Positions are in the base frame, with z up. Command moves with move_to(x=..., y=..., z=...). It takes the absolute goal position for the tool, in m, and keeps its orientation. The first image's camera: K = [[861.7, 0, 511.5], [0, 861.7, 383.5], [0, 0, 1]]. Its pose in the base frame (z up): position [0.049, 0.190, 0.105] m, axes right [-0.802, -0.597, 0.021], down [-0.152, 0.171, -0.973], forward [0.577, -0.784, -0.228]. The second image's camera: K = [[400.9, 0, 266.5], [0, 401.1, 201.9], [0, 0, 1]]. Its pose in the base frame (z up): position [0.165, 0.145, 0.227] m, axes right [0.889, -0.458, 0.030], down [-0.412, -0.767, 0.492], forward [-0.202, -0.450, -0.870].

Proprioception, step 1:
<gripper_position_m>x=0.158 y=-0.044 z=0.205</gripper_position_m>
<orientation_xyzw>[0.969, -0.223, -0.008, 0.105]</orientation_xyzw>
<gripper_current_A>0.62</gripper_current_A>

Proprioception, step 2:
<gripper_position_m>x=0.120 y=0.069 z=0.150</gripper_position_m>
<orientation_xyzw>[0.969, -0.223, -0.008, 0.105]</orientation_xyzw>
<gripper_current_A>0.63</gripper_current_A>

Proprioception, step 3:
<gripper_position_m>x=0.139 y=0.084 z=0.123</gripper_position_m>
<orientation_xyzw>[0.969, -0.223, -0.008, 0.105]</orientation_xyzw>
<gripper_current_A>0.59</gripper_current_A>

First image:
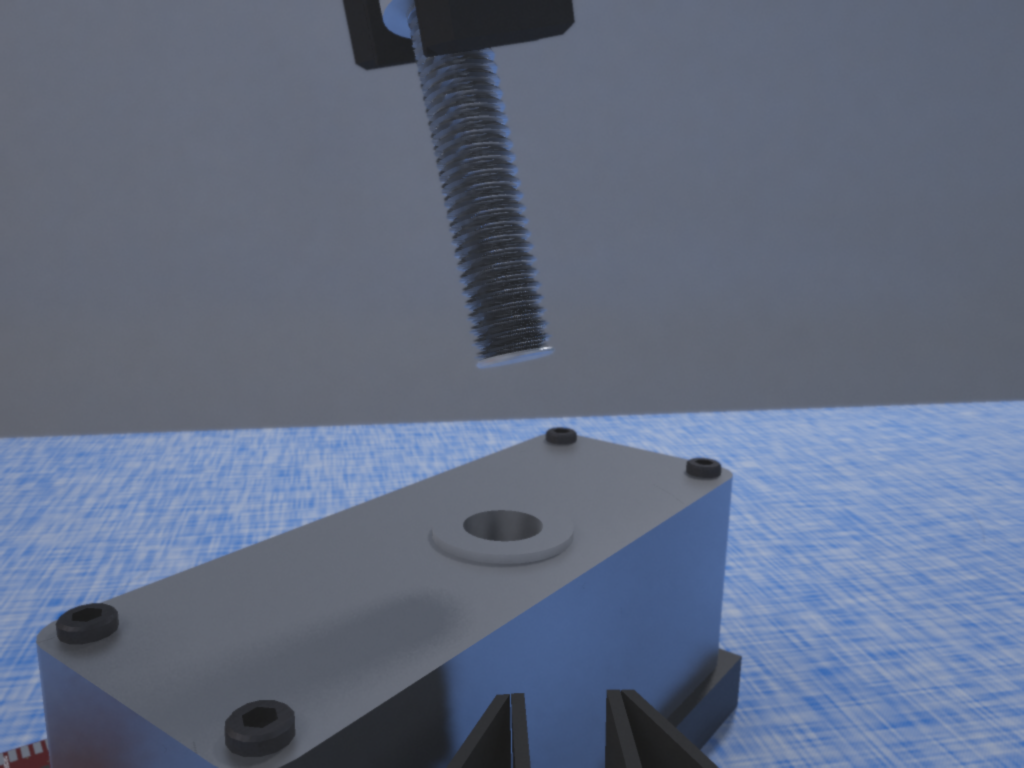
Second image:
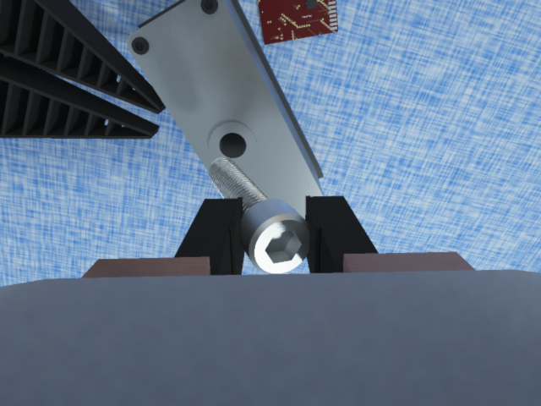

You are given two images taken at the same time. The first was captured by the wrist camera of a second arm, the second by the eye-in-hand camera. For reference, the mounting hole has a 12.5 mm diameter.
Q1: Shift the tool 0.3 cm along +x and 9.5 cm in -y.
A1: move_to(x=0.142, y=-0.011, z=0.123)
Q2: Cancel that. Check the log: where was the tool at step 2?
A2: x=0.120 y=0.069 z=0.150
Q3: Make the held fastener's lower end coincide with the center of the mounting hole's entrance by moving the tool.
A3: move_to(x=0.142, y=0.083, z=0.096)
